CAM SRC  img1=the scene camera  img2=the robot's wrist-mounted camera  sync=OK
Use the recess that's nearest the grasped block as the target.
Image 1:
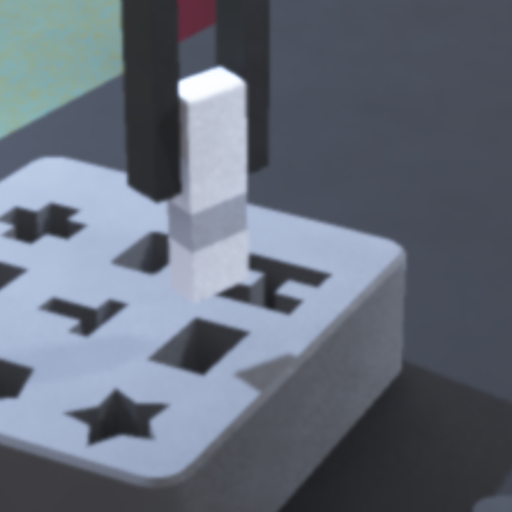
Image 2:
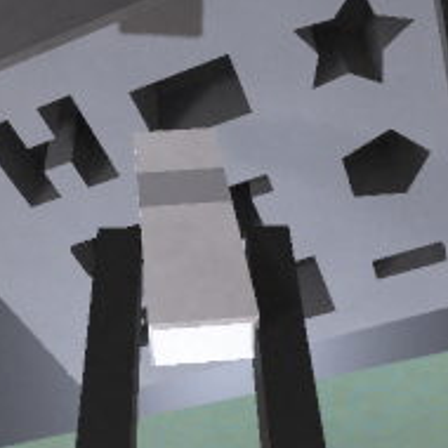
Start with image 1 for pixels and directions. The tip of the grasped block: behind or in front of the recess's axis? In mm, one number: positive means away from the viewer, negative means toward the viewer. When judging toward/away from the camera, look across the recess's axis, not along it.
3.2

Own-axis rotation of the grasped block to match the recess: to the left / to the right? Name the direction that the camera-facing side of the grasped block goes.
right

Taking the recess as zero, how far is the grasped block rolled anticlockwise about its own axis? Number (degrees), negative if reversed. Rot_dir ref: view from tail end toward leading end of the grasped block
-22

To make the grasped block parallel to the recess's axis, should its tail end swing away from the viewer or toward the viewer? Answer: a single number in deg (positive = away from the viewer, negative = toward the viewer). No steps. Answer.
6

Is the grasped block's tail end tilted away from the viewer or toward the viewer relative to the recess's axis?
toward

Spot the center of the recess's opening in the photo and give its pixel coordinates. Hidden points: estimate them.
(199, 345)

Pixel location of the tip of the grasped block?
(209, 285)

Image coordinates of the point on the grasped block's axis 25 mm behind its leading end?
(207, 206)

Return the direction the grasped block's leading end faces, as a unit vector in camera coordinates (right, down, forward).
[-0.11, 0.80, 0.59]

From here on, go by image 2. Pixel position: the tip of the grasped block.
(174, 147)

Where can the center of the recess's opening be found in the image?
(191, 102)

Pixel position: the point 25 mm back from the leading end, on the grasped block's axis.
(184, 213)

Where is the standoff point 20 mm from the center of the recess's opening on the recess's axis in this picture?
(194, 153)

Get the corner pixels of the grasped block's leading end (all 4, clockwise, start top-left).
(137, 133), (210, 129), (210, 160), (139, 165)

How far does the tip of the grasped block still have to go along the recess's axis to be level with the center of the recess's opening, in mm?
16.9 mm

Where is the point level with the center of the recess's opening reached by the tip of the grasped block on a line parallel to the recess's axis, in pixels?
(173, 105)

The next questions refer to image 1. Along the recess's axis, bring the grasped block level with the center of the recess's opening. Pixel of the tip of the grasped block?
(211, 339)
